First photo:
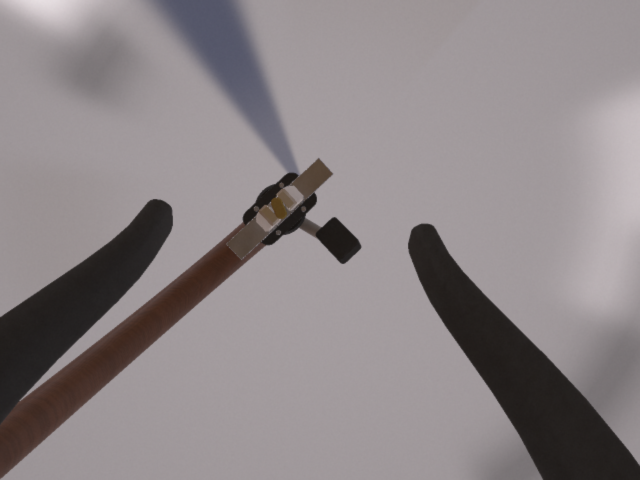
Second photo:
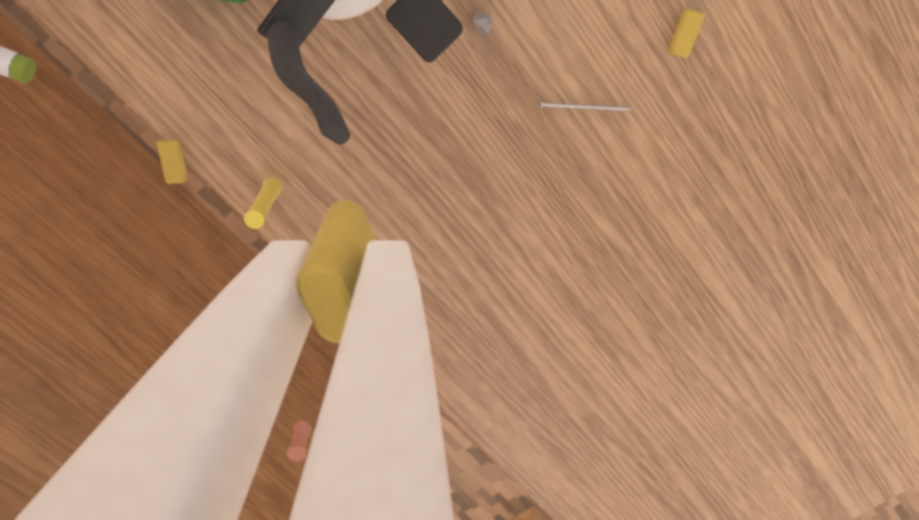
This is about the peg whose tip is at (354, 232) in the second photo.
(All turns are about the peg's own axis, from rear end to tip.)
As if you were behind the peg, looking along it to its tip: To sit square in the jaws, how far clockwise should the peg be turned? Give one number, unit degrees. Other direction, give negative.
19

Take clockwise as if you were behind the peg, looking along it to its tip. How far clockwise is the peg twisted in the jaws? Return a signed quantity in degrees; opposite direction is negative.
-19
